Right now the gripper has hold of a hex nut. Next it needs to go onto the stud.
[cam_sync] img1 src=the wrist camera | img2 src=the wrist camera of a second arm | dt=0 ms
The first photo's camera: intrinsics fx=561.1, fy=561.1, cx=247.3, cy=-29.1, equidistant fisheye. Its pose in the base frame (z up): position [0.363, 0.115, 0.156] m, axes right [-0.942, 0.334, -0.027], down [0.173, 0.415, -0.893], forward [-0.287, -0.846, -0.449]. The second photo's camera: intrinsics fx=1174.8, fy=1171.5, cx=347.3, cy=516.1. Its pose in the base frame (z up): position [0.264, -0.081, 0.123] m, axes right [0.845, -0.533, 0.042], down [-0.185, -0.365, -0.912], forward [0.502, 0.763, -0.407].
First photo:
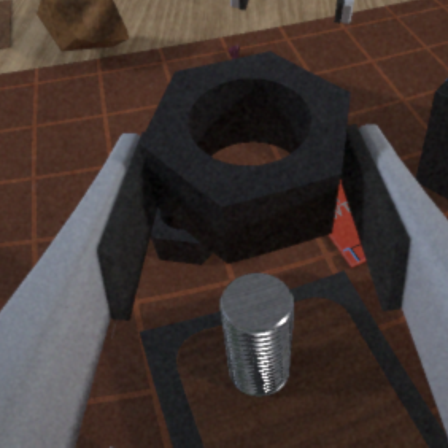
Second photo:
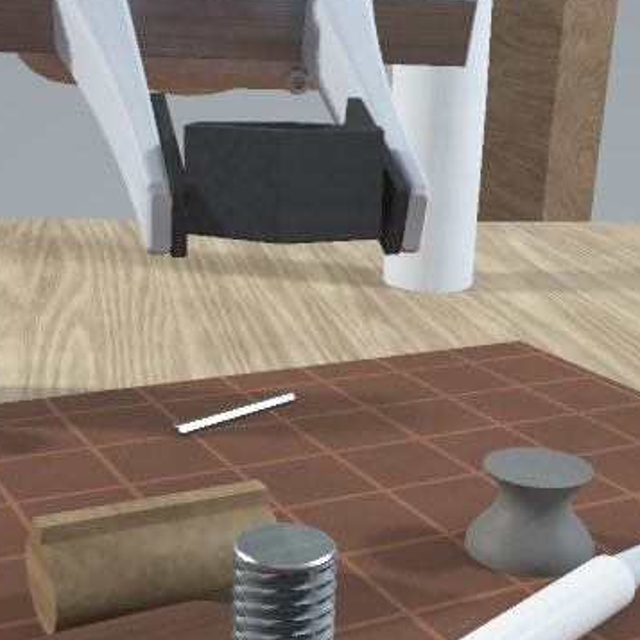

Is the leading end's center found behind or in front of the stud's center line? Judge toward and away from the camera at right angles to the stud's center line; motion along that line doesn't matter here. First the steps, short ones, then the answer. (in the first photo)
The first photo: leading end at (251, 182), stud at (256, 300)
The second photo: leading end at (285, 229), stud at (285, 543)
Let g be the gap along the axis, d the offset away from the first photo's camera, and s the offset to the right in the first photo
s ≈ -0.2 mm
In the first photo it looks 17.8 mm out along the axis: 0.5 g + 0.87 d = 17.8
In the second photo it looks 43.2 mm out along the axis: 0.9 g - 0.42 d - 0.09 s = 43.2
Solving: g = 45.4 mm, d = -5.6 mm
Final answer: In front
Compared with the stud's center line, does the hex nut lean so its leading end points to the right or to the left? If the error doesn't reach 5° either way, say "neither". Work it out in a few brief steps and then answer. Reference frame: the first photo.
Leading end at (251, 182)
10 mm back along its center line: (250, 137)
If it were straight, that would be at (250, 134)
The difference has a component of 0.0 px to the right
At about 7.34 px/mm, that's 0.0 / 7.34 = 0.0 mm
Its back end leans asin(0.0 / 10) = 0° that way
Final answer: neither
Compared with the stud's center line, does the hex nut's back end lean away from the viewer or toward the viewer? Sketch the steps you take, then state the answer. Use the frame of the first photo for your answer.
If it were straight, the hex nut would be seen about 42° from end-on
It's seen about 38° from end-on
Its back end leans 42 - 38 = 4° toward the viewer, so its leading end points away from the viewer
Final answer: Toward
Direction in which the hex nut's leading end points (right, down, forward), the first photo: [0.03, 0.87, 0.50]
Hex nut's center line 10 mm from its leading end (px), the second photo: (286, 154)
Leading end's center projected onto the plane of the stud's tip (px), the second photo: (279, 528)
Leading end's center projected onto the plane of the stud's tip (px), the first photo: (256, 321)
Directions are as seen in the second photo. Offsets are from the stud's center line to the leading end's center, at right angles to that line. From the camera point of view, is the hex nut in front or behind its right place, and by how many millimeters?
Behind, 5.3 mm
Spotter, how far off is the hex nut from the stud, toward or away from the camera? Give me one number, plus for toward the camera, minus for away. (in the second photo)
-5.3 mm
